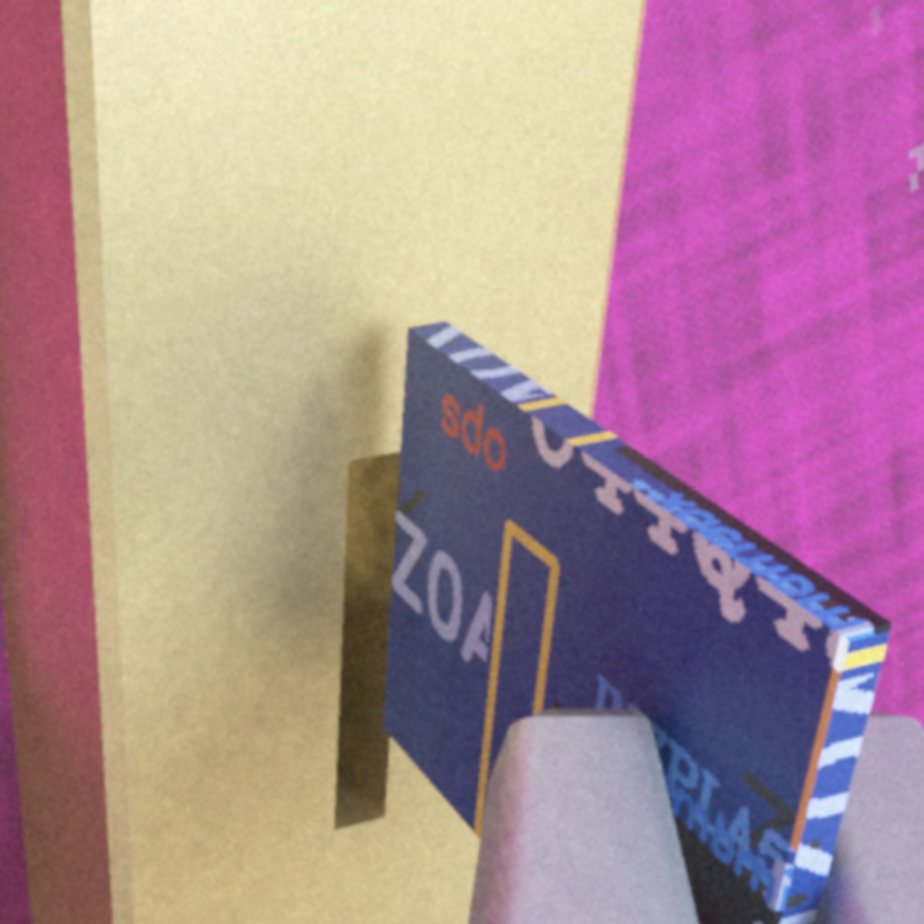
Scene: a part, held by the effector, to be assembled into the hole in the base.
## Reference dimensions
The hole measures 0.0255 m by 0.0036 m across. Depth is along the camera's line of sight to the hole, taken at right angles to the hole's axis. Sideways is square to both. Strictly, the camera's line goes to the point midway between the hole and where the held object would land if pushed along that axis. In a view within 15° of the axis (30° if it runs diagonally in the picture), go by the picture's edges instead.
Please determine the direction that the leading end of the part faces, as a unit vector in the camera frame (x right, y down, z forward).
[-0.33, -0.51, 0.79]
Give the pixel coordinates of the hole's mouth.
(368, 653)
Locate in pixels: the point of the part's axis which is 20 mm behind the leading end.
(623, 734)
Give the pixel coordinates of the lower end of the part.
(410, 537)
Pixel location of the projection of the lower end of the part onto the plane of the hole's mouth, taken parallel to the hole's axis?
(374, 504)
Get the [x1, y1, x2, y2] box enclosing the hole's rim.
[333, 449, 408, 830]
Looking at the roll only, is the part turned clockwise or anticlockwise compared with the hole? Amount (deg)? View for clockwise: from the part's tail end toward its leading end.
0°
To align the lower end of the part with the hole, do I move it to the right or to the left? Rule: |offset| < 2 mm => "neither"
left
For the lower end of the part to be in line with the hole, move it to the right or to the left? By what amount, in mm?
6.2 mm left
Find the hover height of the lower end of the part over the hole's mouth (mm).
4.3
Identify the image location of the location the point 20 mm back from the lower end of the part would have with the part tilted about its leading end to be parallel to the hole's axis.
(623, 734)
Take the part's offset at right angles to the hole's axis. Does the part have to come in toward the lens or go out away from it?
out
